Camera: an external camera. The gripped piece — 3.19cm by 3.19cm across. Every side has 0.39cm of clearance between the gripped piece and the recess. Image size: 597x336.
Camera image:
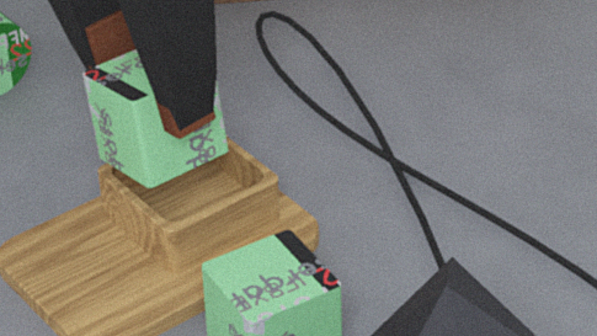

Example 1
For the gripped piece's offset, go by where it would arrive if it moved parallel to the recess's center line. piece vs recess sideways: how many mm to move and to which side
7.2 mm, right

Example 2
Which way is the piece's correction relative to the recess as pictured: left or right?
Right

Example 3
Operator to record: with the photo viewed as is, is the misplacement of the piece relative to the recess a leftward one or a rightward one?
Leftward

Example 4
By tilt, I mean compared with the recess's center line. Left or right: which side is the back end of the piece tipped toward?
Left

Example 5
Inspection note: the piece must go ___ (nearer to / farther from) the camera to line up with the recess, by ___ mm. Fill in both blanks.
Farther from, 2.6 mm

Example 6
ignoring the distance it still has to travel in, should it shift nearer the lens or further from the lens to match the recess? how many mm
further from the lens, 2.6 mm

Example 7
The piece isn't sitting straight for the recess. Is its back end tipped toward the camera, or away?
Away

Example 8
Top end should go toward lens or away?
toward
